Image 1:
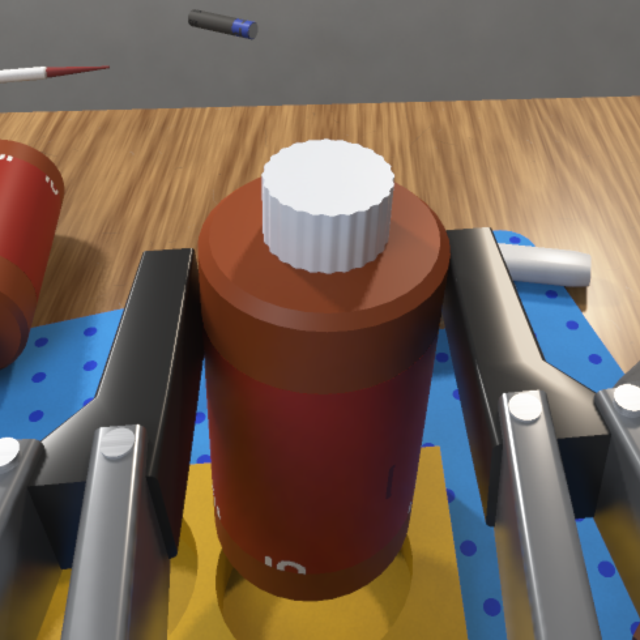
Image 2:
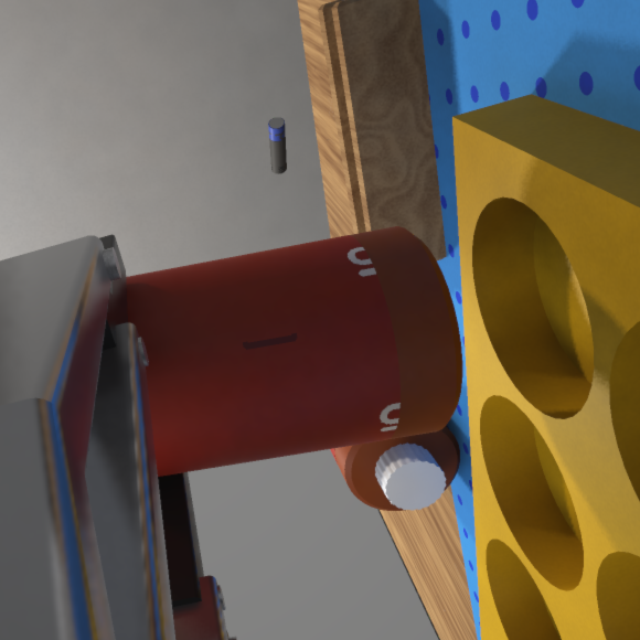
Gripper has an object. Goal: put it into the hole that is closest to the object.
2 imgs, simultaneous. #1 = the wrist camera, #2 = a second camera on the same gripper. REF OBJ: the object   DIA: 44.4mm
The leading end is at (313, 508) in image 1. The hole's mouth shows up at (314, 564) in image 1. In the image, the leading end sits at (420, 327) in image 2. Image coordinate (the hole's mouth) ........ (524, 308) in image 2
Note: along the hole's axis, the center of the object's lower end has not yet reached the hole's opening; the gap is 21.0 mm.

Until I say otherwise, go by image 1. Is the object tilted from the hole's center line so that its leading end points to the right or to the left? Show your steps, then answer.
Leading end at (313, 508)
50 mm back along its center line: (320, 356)
If it were straight, that would be at (297, 356)
The difference has a component of 22.6 px to the right
At about 5.13 px/mm, that's 22.6 / 5.13 = 4.4 mm
Its back end leans asin(4.4 / 50) = 5° that way, so its leading end points to the left
=> Left
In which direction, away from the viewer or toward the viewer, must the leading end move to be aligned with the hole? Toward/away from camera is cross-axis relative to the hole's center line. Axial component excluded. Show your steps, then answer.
Image 1: leading end at (313, 508), hole at (314, 564)
Image 2: leading end at (420, 327), hole at (524, 308)
Let g be the gap along the axis, d the offset away from image 1's camera, and s the offset to the right in image 1
s ≈ 1.1 mm
In image 1 it looks 11.3 mm out along the axis: 0.5 g + 0.86 d = 11.3
In image 2 it looks 19.5 mm out along the axis: 0.92 g + 0.34 d - 0.18 s = 19.5
Solving: g = 21.1 mm, d = 0.9 mm
=> Toward
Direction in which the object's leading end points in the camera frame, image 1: [-0.08, 0.84, 0.54]
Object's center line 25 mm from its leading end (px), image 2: (303, 347)
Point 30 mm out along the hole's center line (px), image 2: (379, 344)
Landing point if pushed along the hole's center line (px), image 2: (521, 301)
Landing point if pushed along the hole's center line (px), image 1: (319, 559)
